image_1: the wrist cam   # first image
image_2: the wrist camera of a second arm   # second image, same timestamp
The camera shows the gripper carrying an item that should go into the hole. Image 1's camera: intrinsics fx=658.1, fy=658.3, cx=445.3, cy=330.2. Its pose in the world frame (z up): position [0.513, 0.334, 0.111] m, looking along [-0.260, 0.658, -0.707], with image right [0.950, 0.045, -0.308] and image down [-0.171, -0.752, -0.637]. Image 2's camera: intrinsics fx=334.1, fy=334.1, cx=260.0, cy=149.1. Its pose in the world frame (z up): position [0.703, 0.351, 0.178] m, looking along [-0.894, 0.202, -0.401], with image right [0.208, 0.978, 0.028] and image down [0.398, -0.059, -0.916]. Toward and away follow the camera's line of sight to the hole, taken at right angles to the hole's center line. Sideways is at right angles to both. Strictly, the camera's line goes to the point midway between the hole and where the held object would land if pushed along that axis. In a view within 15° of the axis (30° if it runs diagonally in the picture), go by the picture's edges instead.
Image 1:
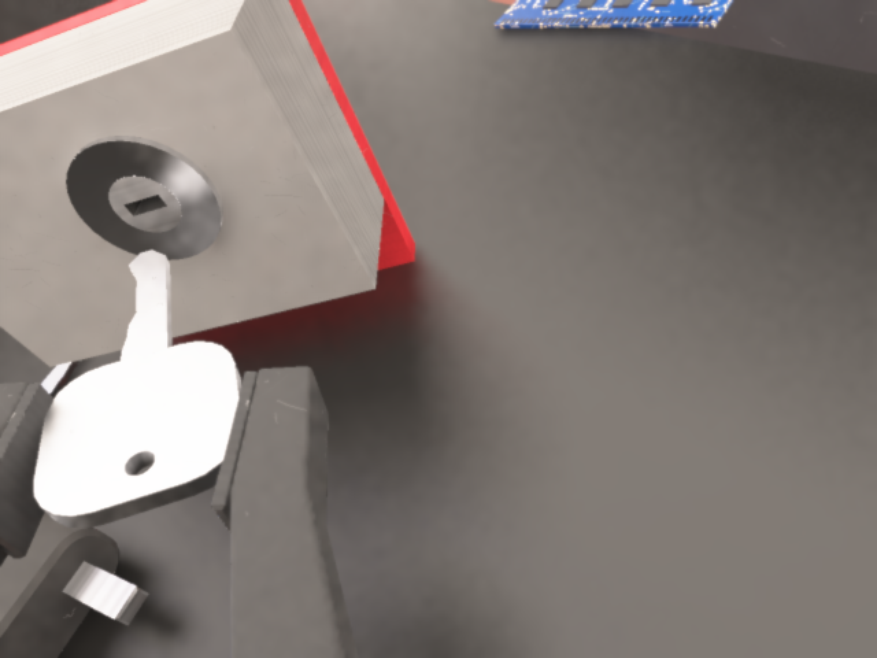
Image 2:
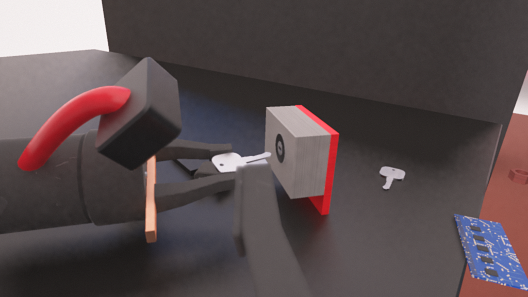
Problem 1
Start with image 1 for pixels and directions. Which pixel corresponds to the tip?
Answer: (148, 256)
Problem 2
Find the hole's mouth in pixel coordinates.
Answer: (145, 205)
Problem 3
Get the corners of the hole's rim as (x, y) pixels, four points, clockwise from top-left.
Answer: (123, 204), (158, 194), (167, 206), (133, 216)
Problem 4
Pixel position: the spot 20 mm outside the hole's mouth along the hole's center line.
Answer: (109, 278)
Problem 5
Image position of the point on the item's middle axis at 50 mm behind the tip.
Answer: (144, 467)
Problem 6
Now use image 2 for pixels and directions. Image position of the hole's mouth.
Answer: (279, 148)
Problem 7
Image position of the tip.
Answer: (270, 154)
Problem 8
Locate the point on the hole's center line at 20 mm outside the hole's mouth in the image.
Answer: (258, 150)
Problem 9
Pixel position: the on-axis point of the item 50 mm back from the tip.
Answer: (221, 166)
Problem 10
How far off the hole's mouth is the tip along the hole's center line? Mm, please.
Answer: 9 mm
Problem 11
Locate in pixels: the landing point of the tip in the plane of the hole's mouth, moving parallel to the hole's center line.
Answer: (279, 153)
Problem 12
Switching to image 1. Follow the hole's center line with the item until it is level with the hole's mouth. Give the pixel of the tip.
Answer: (162, 224)
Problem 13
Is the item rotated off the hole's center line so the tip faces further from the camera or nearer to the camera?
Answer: further
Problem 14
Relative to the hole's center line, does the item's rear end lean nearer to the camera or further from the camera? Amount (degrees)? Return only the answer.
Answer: nearer, 16 degrees
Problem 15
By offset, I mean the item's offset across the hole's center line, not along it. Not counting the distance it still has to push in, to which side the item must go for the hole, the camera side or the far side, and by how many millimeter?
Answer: To the camera side, 3 mm.
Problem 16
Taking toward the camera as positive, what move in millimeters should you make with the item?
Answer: 3 mm
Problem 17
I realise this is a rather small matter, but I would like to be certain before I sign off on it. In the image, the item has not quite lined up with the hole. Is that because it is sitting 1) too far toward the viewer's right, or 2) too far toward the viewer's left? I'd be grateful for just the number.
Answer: 1
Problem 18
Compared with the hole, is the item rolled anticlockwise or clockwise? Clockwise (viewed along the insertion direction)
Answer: clockwise
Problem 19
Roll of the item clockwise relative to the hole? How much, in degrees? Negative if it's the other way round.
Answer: 13
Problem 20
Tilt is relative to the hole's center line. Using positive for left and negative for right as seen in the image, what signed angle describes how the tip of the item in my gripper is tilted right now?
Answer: 11°
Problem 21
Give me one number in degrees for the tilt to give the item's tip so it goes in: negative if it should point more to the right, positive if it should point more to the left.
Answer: -11°
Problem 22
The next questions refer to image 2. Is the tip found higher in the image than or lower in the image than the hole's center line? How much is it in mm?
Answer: lower, 5 mm
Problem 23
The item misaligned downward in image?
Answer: Yes
